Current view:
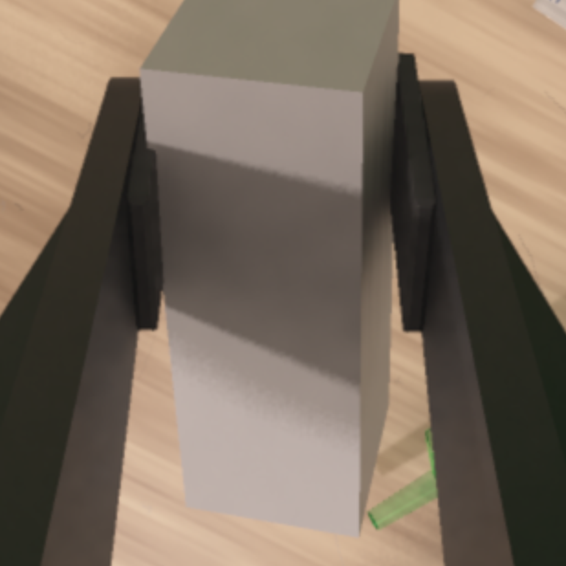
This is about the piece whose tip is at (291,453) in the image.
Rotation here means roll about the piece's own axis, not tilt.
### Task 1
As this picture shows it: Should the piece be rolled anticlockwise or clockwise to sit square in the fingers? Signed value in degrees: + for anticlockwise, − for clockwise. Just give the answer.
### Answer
+13.4
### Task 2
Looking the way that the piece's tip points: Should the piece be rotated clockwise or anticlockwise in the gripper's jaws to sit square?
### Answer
Anticlockwise
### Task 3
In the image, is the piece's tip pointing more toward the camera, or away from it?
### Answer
Away
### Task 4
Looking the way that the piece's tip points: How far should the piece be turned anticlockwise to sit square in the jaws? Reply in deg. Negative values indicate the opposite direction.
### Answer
+13.4
